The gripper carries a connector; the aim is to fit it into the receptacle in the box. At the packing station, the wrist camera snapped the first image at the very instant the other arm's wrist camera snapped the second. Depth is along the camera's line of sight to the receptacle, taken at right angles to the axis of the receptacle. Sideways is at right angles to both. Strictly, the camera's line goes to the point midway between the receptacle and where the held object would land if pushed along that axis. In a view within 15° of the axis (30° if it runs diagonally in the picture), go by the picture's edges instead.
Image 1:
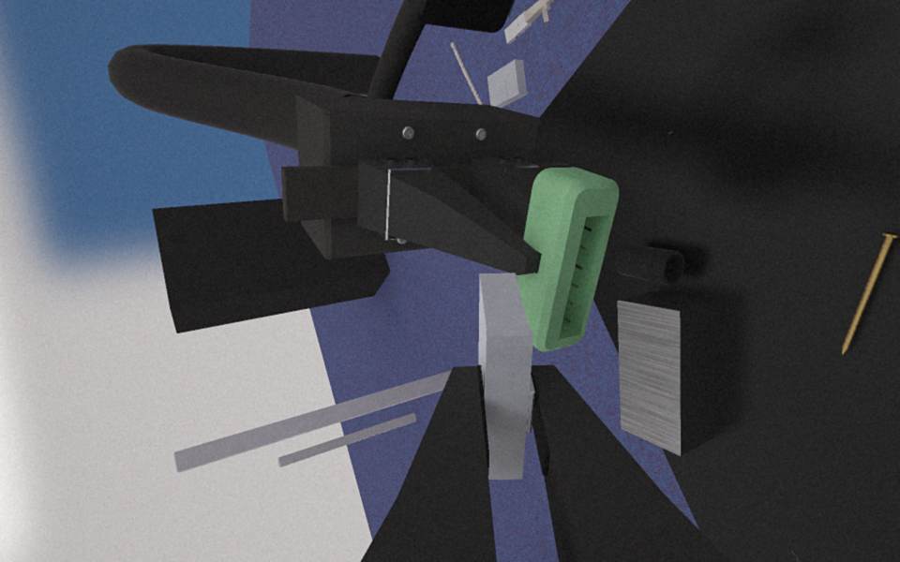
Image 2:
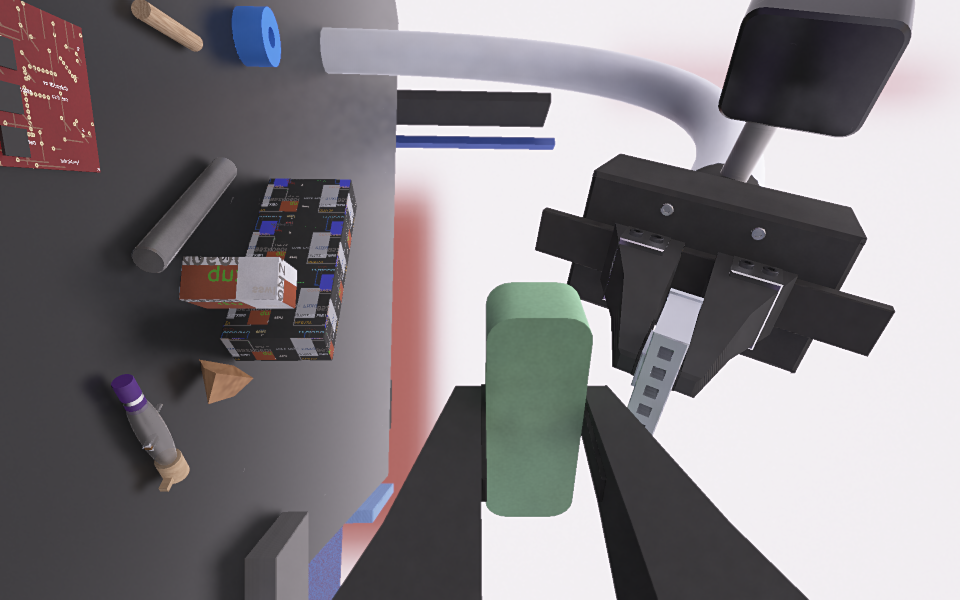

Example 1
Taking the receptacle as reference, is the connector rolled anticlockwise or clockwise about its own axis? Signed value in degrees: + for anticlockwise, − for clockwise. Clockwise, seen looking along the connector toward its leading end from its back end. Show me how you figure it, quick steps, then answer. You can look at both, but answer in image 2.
Across its leading end, its midline runs from [631, 394] to [664, 408]
Matched to the receptacle, that would run from [630, 396] to [664, 406]
So it's rolled about 7° anticlockwise
Answer: 7
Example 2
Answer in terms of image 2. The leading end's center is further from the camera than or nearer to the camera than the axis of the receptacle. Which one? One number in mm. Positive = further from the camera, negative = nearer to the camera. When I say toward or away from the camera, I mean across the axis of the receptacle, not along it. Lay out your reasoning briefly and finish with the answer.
Image 2: leading end at [647, 401], receptacle at [519, 389]
Image 1: leading end at [495, 339], receptacle at [583, 280]
Let g be the gap along the axis, d the offset away from image 2's camera, and s the offset to the right in image 2
s ≈ 29.1 mm
In image 2 it looks -6.2 mm out along the axis: 0.64 g - 0.76 d + 0.14 s = -6.2
In image 1 it looks -10.4 mm out along the axis: 0.78 g + 0.13 d - 0.61 s = -10.4
Solving: g = 6.3 mm, d = 18.8 mm
Answer: 18.8
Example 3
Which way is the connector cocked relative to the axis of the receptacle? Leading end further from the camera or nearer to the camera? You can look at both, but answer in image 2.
nearer
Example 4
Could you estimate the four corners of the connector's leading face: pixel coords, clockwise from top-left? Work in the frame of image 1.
[479, 273], [514, 272], [508, 395], [478, 396]
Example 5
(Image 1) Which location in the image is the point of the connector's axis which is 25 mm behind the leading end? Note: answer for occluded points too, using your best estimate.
[505, 407]
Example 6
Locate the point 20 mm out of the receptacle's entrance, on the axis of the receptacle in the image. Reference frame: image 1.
[635, 311]
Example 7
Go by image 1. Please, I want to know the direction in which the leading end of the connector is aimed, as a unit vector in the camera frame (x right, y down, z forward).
[0.00, -0.48, 0.88]
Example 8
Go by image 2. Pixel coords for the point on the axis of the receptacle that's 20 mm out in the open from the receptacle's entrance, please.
[514, 341]
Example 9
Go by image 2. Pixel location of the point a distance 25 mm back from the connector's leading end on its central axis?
[664, 355]
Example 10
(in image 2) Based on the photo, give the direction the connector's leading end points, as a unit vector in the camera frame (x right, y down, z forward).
[-0.46, 0.38, -0.80]
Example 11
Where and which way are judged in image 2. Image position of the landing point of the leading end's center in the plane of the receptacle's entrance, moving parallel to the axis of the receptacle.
[655, 418]
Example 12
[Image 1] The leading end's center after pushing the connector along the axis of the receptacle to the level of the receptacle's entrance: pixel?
[482, 326]
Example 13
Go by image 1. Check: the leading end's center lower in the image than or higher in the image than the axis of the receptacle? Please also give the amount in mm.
lower, 27.5 mm
